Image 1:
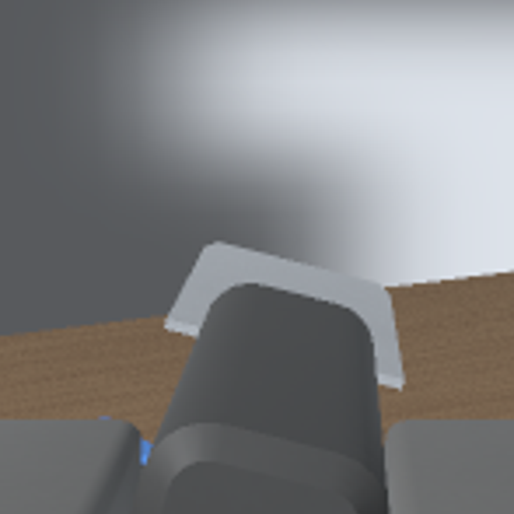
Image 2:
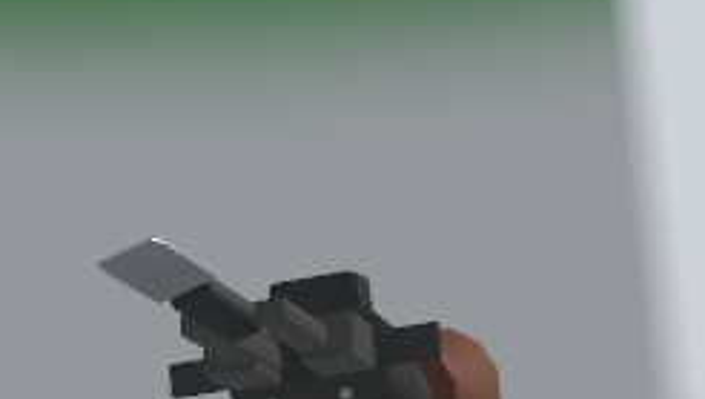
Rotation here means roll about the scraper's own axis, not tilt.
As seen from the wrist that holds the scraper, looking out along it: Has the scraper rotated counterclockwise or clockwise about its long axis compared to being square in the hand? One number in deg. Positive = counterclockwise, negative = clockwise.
-15
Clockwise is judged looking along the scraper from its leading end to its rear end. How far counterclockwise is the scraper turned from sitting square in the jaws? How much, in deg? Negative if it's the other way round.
15
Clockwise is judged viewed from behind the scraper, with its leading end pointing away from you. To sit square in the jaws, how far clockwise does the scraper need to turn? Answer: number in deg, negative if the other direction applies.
-15
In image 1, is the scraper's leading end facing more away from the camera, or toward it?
Away
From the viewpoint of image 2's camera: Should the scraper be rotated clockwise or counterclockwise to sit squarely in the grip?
Clockwise
